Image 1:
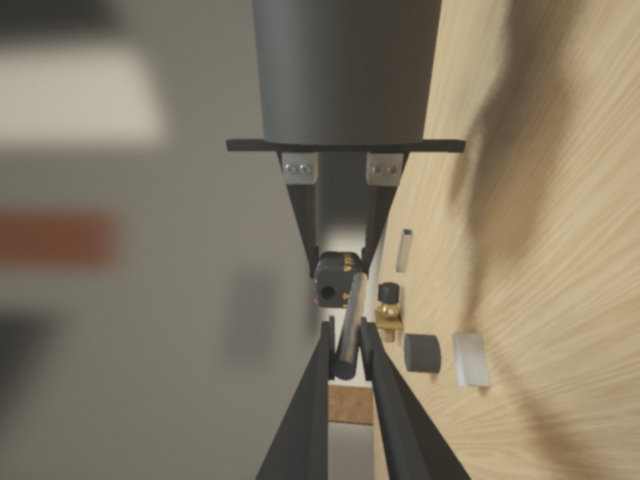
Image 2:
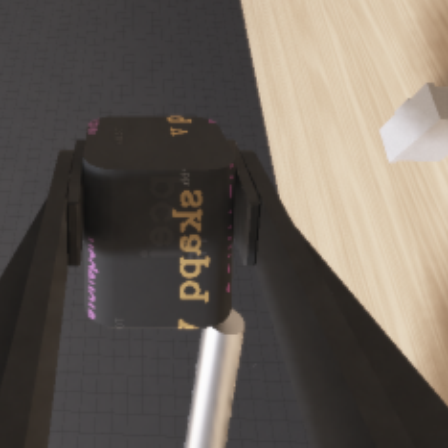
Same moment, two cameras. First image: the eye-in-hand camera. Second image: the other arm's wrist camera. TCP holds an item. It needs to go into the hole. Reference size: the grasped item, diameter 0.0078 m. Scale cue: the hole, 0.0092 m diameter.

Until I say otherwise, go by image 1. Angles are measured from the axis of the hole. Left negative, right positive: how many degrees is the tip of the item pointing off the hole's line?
7°
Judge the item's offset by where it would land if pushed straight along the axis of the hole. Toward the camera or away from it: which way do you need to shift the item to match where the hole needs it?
Away
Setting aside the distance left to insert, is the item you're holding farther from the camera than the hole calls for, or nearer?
Nearer
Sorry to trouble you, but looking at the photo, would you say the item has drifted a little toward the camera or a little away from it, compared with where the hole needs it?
toward
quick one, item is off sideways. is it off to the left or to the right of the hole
to the right
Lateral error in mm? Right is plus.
19 mm
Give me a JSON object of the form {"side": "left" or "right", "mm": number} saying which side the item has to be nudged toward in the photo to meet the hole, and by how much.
{"side": "left", "mm": 19}
